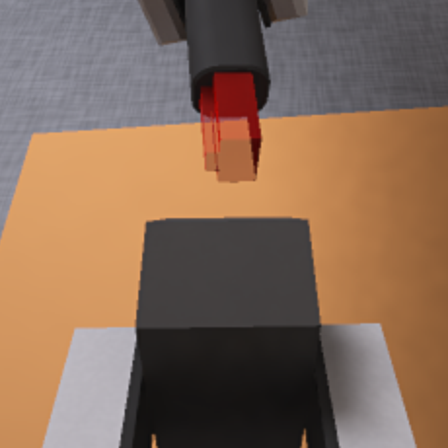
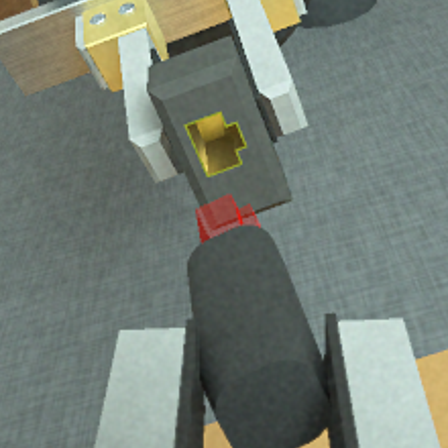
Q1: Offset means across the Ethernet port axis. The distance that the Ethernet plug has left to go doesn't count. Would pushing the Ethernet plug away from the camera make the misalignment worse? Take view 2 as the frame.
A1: Yes
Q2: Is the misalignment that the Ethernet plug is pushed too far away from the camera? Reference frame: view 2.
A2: Yes
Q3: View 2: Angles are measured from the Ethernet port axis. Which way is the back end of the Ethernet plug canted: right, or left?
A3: It's canted right.
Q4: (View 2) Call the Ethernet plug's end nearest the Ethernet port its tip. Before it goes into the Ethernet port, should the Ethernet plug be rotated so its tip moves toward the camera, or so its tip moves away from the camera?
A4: It should be rotated so its tip moves toward the camera.
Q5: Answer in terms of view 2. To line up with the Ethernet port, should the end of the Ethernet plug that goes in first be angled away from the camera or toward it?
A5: toward
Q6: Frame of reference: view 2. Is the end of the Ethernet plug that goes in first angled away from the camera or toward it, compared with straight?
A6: away
